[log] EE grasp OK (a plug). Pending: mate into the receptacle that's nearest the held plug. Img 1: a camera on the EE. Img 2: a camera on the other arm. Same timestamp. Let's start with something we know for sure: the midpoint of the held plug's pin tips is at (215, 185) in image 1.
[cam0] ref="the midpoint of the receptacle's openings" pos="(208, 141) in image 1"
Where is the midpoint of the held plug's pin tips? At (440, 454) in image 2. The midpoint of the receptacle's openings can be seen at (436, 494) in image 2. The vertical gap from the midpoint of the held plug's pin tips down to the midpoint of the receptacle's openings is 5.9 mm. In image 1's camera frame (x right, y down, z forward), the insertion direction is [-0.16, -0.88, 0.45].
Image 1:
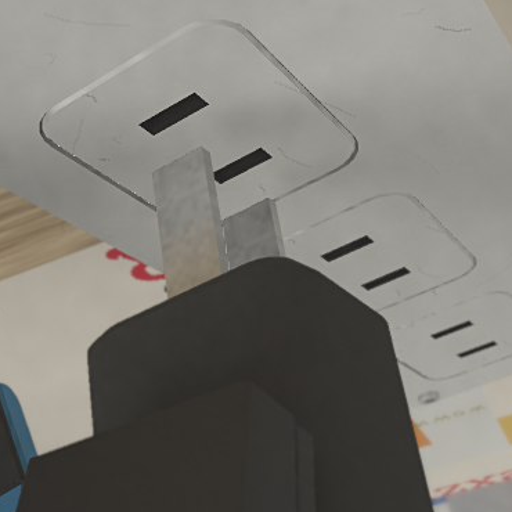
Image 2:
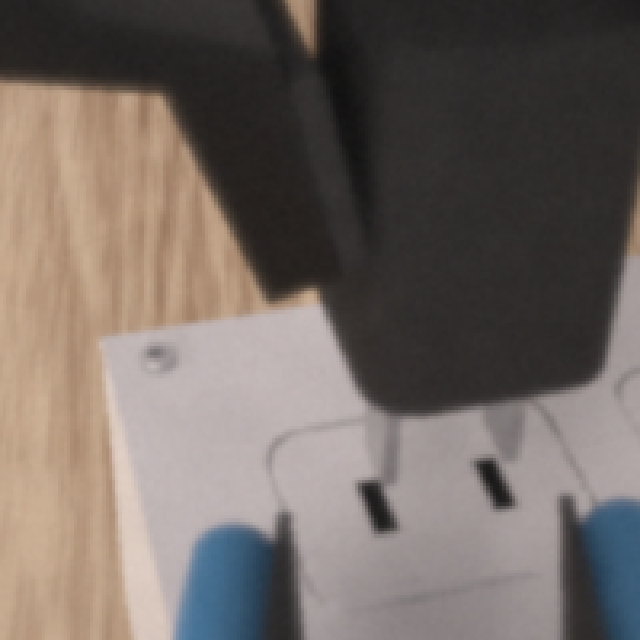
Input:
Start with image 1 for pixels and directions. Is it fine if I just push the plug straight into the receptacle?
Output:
Yes. It's lined up and straight, so push it straight in.
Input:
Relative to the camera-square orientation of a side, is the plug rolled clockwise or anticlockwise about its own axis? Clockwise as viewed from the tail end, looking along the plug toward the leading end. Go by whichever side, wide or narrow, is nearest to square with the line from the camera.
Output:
Anticlockwise
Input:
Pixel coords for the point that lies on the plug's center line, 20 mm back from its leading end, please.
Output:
(243, 354)
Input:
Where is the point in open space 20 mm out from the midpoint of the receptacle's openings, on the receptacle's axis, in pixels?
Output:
(235, 301)
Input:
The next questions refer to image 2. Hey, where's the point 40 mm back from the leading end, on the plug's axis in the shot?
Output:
(474, 114)
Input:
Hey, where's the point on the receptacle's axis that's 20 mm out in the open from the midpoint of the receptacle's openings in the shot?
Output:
(452, 348)
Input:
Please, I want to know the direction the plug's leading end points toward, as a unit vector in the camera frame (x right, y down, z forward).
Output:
[-0.07, 0.76, 0.65]
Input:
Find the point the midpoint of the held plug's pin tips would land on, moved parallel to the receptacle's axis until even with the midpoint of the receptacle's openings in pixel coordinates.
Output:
(436, 494)
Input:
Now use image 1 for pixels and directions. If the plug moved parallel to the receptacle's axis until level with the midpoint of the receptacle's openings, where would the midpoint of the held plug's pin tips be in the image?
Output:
(208, 141)
